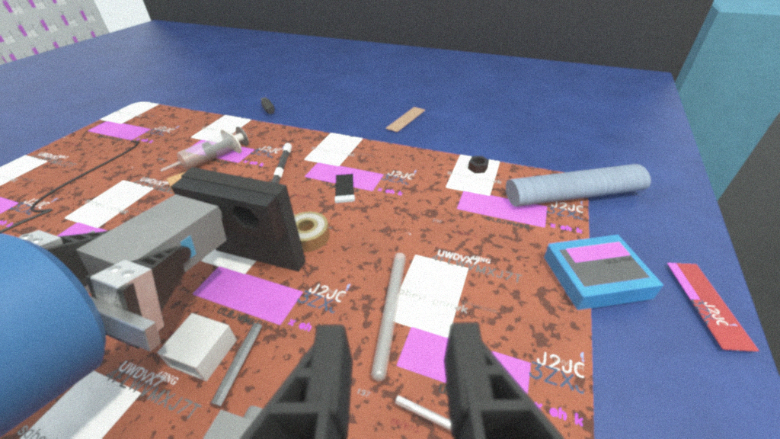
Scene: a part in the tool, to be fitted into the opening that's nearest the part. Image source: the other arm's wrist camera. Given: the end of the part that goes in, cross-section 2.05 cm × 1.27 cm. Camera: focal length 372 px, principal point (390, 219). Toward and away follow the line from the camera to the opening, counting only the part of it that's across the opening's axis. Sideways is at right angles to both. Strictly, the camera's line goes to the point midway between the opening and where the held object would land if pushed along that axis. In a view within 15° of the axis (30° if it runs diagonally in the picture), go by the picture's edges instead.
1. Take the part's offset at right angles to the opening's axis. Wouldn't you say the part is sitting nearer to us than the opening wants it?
Yes
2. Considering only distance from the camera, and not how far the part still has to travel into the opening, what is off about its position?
It is too close to the camera
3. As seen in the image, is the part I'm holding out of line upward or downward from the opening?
downward
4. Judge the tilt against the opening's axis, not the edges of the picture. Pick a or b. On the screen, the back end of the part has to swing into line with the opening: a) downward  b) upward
a
